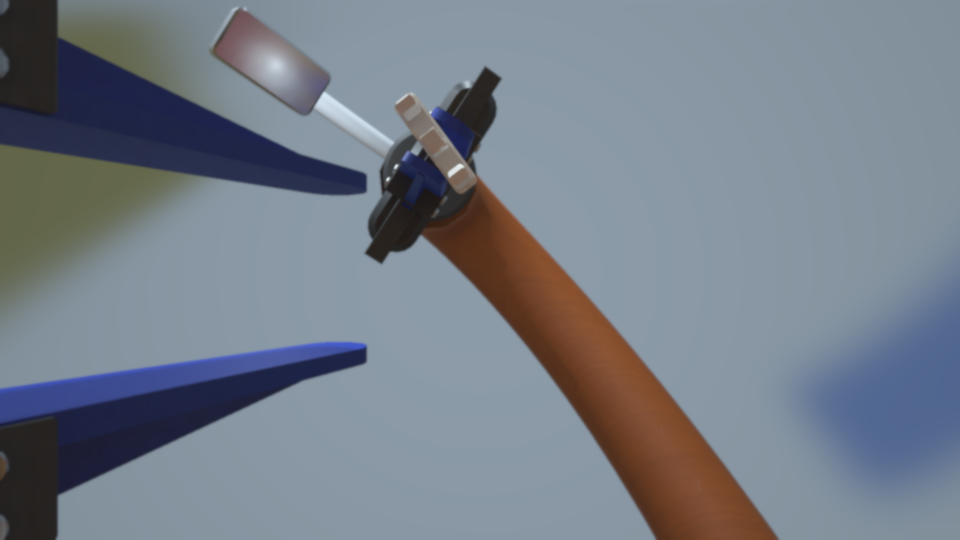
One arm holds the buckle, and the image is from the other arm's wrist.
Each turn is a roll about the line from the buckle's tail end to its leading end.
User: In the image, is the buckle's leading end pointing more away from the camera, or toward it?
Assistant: toward

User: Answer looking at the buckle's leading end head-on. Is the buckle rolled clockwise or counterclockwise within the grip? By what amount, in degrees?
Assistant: 20° clockwise

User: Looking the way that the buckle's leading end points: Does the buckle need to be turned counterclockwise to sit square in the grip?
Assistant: no

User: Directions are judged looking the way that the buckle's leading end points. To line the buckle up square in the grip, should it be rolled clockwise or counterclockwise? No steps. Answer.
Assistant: clockwise
